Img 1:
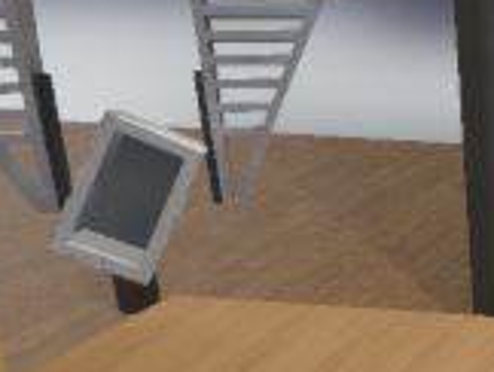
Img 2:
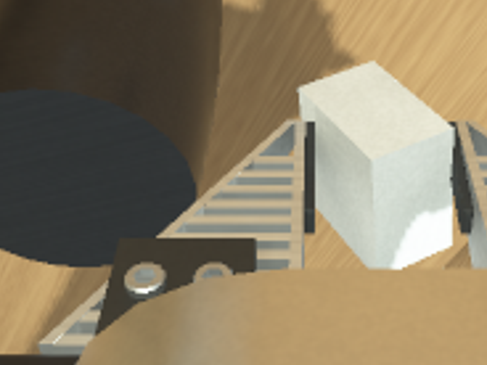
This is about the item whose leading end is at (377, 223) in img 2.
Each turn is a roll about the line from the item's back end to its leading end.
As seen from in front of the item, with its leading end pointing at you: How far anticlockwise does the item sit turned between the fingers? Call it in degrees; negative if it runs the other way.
-28
